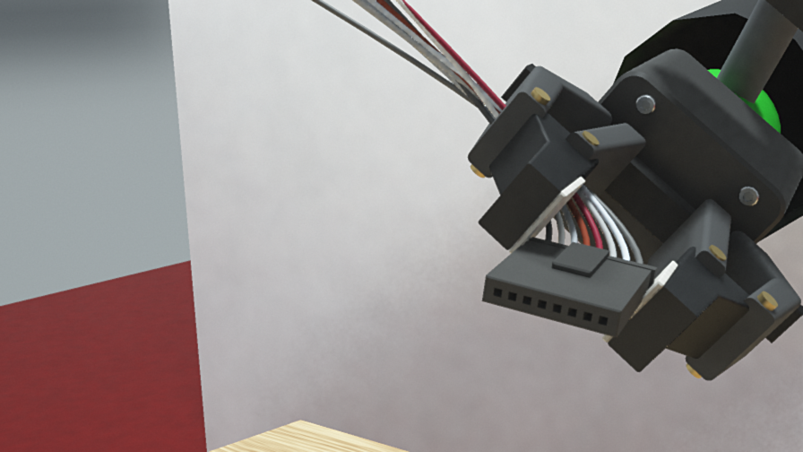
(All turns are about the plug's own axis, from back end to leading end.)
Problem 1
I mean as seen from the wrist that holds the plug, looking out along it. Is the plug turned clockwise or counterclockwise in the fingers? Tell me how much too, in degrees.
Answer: Clockwise, 31°
